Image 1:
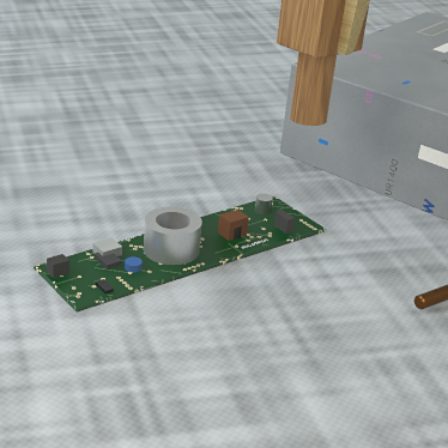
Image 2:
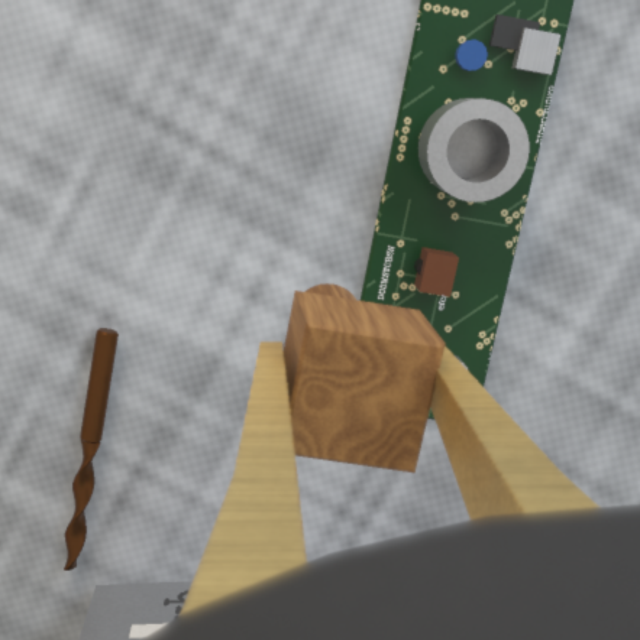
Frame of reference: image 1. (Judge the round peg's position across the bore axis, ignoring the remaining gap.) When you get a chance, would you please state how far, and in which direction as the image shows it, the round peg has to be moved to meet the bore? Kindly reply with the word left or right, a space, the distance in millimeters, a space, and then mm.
left 42.4 mm
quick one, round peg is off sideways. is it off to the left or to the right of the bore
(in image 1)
to the right
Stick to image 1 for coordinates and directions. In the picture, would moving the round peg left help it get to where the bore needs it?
Yes
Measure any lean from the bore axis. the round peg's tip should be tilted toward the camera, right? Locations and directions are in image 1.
no
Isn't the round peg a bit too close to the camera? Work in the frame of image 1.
Yes
